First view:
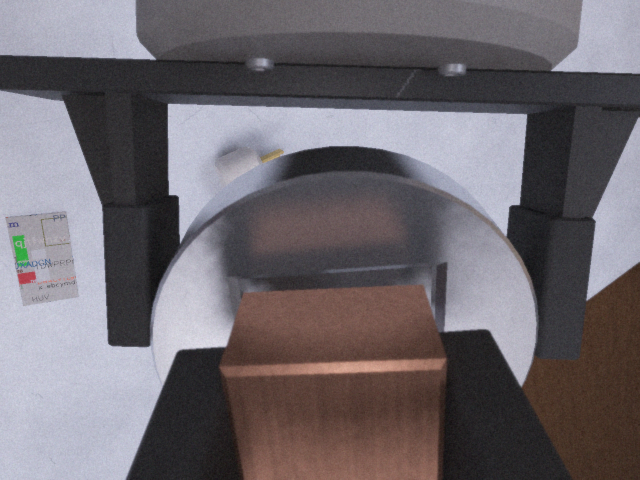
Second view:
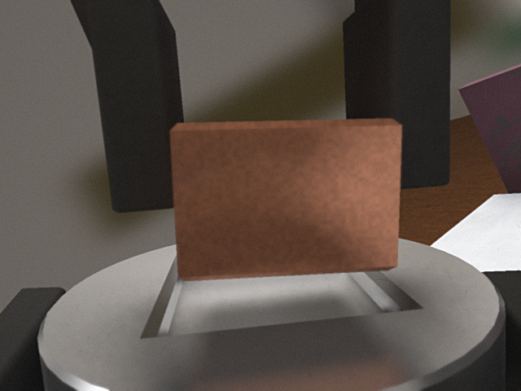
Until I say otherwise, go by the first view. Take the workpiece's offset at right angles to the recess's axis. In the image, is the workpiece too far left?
Yes

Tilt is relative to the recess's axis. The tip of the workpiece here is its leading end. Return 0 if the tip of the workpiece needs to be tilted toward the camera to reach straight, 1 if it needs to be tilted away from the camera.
0

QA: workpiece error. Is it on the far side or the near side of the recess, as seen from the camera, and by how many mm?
Near side, 5.8 mm

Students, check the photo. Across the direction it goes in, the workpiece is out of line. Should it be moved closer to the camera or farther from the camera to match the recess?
Farther

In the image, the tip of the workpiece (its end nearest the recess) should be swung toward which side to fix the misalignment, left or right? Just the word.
left

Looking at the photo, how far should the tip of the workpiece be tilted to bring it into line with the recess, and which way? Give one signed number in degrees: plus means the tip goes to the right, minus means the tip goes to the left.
-3°

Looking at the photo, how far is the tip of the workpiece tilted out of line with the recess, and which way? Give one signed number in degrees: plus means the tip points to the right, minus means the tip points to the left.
3°
